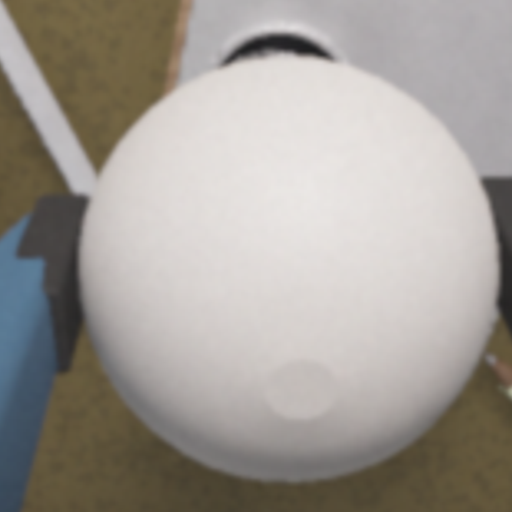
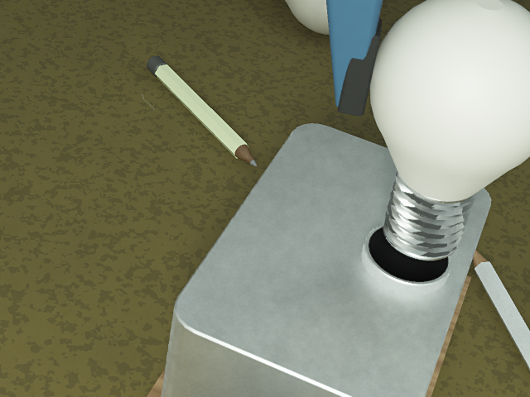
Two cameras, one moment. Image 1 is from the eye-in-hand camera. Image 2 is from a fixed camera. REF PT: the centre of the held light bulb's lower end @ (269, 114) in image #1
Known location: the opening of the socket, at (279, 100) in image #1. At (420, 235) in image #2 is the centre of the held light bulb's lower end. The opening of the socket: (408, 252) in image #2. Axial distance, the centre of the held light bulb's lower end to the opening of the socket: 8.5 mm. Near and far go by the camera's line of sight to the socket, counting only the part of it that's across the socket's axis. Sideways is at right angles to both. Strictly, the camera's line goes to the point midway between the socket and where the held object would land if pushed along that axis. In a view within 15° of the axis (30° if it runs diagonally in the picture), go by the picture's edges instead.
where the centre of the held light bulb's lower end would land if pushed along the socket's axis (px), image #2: (413, 253)
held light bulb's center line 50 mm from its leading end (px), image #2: (457, 110)

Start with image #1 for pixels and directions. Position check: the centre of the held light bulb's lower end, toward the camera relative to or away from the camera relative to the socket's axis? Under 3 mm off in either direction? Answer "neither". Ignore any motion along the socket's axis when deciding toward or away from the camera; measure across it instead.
neither

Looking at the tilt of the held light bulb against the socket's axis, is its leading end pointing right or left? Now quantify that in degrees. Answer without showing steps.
left, 3°

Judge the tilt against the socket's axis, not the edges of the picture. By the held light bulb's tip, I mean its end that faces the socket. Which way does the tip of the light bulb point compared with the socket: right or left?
Left

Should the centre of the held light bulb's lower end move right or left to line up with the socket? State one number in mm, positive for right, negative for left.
1.8

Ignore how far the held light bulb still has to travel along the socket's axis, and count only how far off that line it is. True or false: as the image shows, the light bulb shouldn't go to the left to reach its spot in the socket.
True
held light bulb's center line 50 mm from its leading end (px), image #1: (283, 236)
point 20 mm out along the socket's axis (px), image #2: (424, 208)
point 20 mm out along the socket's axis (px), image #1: (279, 137)
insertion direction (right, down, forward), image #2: [-0.16, 0.75, 0.64]
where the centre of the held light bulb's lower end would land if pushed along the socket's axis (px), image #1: (270, 99)

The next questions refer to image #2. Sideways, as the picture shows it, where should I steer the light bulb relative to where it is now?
Further left

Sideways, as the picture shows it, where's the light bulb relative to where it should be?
Too far right
